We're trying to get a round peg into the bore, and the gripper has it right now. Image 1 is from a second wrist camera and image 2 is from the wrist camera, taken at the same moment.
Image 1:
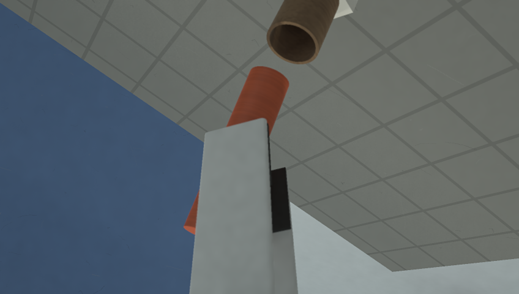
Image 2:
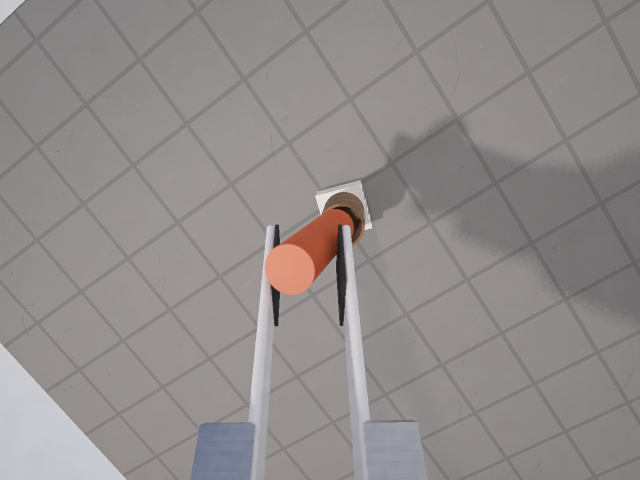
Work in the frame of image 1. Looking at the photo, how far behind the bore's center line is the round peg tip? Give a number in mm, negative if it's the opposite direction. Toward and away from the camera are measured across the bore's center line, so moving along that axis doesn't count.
4.2
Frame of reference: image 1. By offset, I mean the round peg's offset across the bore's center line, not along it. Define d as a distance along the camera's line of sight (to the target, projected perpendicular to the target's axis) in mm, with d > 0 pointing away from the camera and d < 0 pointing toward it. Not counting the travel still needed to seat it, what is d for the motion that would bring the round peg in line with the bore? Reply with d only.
-4.2
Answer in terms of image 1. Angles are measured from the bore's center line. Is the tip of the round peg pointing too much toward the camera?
Yes
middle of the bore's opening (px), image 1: (292, 43)
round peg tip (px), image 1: (269, 78)
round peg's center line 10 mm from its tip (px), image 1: (260, 100)
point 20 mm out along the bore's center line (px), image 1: (274, 79)
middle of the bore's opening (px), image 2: (341, 226)
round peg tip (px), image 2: (335, 227)
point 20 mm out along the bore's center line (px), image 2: (340, 238)
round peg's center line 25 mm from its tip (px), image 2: (321, 240)
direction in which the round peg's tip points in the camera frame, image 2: [0.25, -0.23, 0.94]
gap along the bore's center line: 17.3 mm
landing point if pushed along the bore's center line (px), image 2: (337, 217)
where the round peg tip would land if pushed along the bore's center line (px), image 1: (284, 48)
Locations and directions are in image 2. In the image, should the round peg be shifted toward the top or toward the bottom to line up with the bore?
Toward the bottom
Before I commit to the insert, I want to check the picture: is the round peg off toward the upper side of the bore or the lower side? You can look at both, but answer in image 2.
It's off toward the upper side in the picture.
